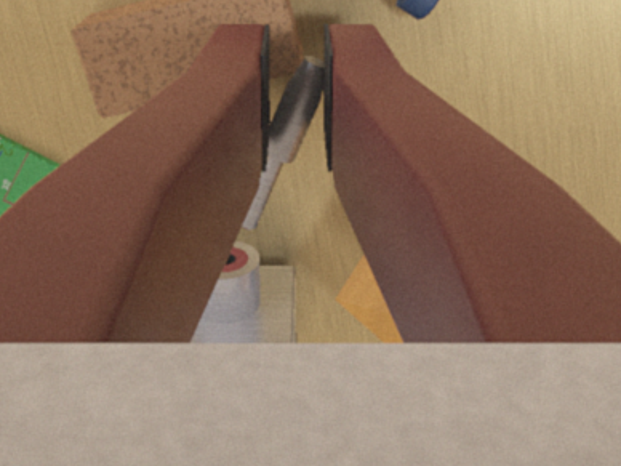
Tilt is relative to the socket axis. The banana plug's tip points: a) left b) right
a

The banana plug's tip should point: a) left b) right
b

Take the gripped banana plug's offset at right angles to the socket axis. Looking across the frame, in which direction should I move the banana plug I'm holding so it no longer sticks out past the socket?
To the left.

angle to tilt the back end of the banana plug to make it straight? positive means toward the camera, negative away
-3°

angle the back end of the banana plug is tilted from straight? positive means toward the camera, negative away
+3°

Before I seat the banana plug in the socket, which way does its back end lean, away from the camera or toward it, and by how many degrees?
Toward the camera, by 3 degrees.
